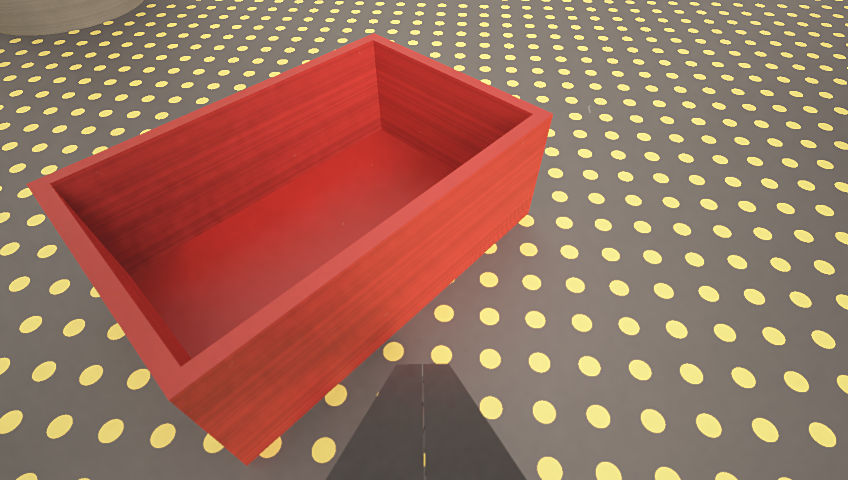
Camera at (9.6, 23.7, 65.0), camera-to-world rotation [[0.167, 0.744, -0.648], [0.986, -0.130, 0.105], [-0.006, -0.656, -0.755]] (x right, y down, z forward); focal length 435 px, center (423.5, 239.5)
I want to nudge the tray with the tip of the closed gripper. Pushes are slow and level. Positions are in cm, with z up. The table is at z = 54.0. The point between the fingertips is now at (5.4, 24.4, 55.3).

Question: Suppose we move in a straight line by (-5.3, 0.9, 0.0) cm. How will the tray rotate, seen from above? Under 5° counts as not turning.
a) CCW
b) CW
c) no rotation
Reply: a
